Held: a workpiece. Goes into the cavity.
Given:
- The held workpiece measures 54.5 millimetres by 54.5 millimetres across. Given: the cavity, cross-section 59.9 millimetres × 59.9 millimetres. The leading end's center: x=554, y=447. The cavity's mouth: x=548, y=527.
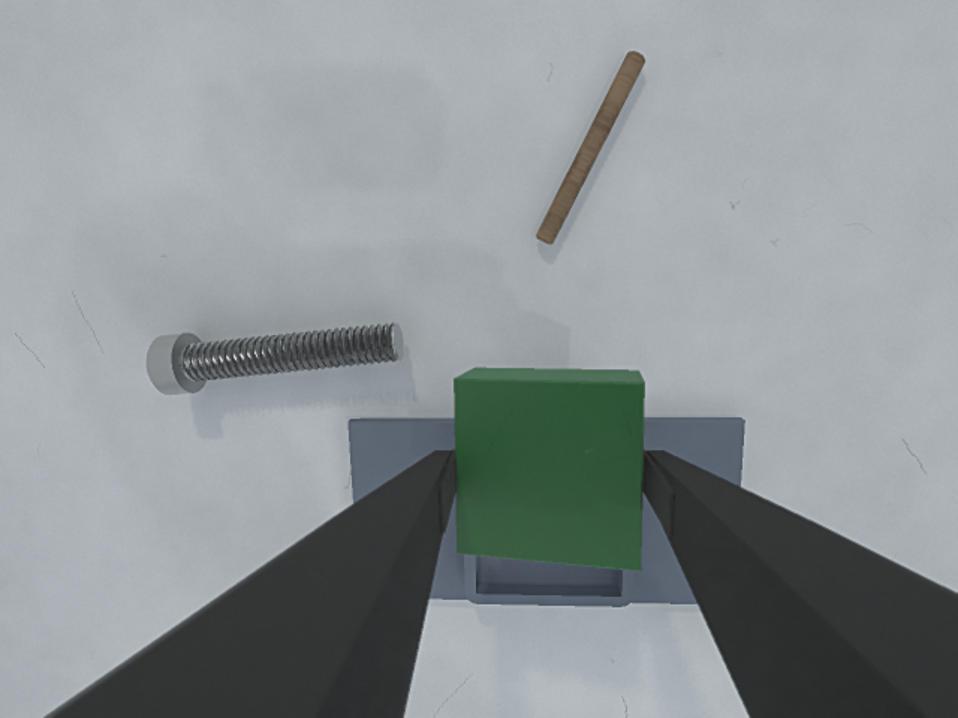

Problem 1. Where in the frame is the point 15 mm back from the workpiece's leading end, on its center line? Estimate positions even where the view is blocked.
x=549, y=460

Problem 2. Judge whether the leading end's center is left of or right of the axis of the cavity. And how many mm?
6.8 mm right

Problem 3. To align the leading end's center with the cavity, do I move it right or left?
Left

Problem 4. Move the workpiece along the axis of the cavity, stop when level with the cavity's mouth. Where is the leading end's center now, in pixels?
x=549, y=424

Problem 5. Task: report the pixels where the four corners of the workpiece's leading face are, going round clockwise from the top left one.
x=477, y=368, x=637, y=371, x=634, y=529, x=479, y=517

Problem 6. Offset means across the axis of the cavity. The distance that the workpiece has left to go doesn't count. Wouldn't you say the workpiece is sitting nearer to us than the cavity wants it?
Yes

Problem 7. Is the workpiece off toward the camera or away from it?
toward

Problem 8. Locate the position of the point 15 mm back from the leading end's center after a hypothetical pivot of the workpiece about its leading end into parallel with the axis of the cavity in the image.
x=557, y=463

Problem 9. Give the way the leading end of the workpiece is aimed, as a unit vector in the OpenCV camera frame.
[0.23, -0.10, 0.97]

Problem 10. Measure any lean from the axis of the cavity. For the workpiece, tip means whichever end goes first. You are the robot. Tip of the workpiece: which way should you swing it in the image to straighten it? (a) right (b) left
b

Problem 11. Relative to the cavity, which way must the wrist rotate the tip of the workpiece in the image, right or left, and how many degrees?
Left, 9 degrees

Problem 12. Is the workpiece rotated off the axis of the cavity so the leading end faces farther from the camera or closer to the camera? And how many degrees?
5° farther

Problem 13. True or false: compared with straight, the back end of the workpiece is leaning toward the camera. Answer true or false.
true

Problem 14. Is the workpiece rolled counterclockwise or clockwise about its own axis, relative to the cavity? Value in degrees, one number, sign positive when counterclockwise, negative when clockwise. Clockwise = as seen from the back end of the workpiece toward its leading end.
0

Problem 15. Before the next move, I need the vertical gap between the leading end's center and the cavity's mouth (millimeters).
27.1

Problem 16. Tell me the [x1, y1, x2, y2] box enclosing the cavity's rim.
[472, 456, 625, 596]
